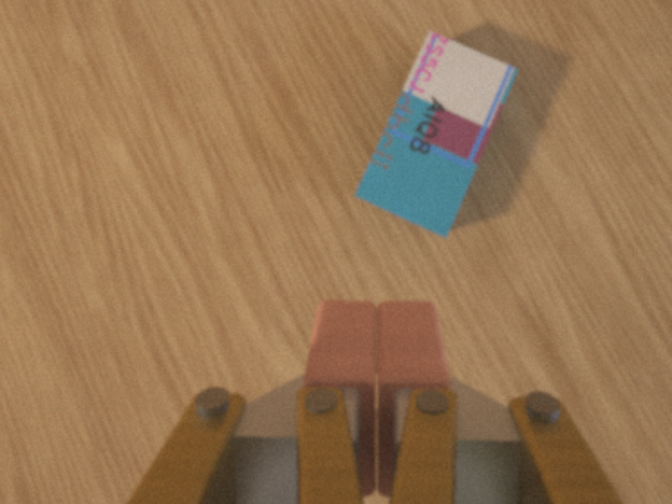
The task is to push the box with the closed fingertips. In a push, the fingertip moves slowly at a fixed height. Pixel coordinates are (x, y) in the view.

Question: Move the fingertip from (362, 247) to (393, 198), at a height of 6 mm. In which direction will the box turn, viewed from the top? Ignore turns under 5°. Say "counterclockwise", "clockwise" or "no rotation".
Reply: no rotation
